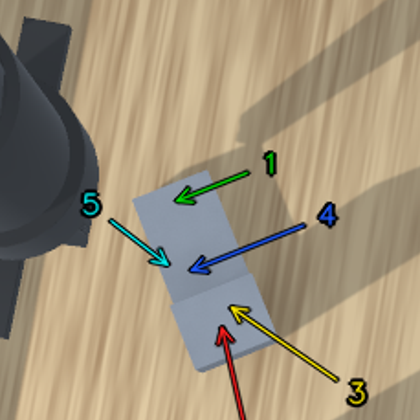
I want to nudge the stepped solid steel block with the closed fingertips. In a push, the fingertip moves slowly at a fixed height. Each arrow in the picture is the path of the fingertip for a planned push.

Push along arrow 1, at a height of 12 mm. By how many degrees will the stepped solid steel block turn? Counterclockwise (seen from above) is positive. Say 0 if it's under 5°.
24
